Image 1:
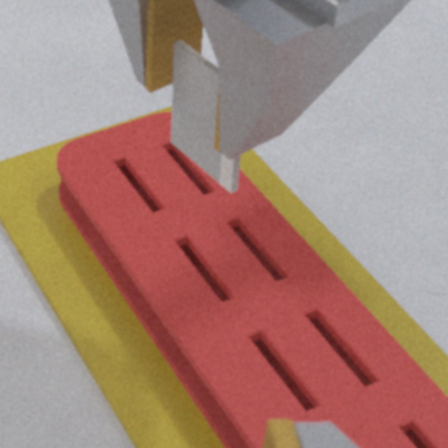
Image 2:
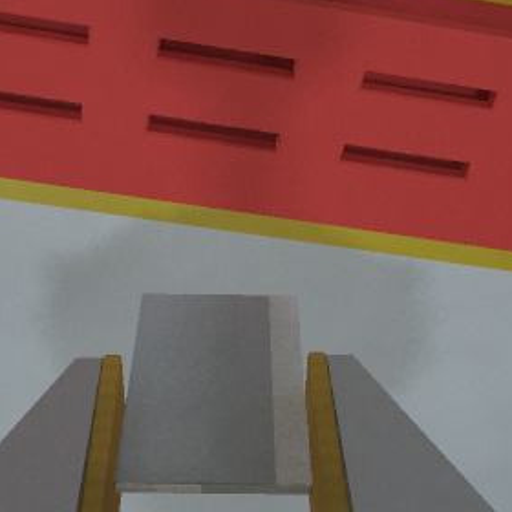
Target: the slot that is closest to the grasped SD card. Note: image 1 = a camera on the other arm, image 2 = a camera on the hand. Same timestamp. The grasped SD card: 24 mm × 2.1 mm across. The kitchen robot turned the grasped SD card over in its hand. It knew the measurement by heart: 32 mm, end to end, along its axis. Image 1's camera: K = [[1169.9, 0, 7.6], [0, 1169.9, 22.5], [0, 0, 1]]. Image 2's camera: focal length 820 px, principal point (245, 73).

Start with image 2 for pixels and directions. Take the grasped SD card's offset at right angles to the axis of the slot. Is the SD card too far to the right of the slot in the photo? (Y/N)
Y

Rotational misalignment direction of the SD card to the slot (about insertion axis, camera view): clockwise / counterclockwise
counterclockwise

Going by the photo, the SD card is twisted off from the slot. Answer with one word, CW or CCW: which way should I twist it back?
CW

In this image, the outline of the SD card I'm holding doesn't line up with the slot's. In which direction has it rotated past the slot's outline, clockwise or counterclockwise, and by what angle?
Counterclockwise, 9°.

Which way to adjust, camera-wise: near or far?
Near.

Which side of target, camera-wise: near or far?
Far.

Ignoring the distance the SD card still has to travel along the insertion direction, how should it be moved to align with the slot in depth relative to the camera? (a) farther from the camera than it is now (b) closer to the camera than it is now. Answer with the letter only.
b
